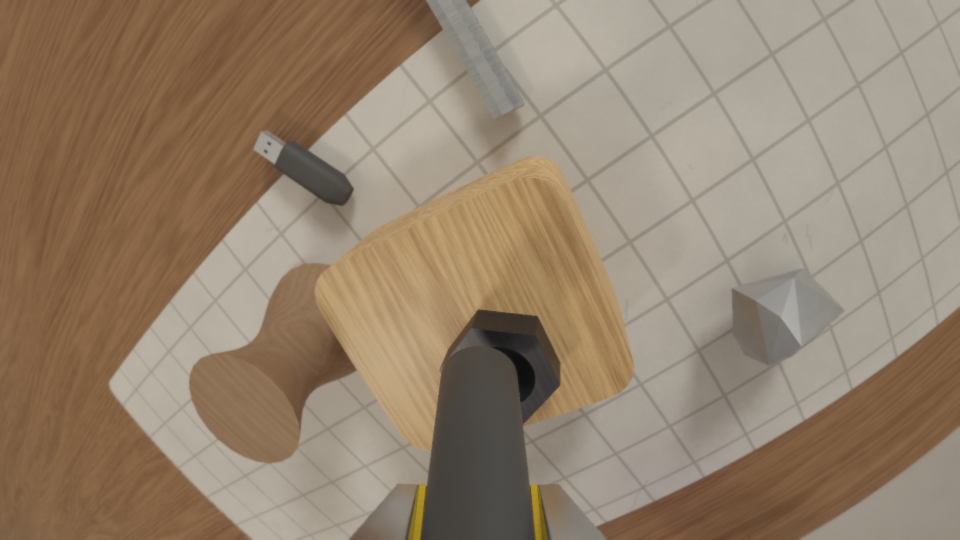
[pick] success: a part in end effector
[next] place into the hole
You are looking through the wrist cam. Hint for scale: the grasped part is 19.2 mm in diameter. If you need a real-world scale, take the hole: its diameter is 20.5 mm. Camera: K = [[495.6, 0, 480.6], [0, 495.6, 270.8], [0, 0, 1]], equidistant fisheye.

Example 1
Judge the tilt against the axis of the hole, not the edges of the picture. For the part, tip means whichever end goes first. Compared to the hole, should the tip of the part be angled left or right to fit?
Right.

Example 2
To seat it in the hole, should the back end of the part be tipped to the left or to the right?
left

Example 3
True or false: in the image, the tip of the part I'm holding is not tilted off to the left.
False

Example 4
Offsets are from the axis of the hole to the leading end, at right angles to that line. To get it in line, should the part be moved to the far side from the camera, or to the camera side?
To the far side from the camera, 7.9 mm.

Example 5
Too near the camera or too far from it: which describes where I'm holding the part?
Too near the camera.

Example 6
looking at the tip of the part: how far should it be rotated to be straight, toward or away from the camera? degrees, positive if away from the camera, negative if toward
-2°

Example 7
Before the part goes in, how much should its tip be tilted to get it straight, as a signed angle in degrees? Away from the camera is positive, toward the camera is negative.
-2°

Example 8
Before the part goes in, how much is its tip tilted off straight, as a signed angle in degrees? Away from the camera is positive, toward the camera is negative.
+2°

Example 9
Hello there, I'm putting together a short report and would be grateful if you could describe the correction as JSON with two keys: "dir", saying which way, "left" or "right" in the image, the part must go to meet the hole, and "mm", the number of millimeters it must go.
{"dir": "right", "mm": 5.2}

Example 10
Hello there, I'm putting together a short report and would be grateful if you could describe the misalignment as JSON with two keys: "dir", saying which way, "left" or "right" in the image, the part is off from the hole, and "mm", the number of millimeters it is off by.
{"dir": "left", "mm": 5.2}
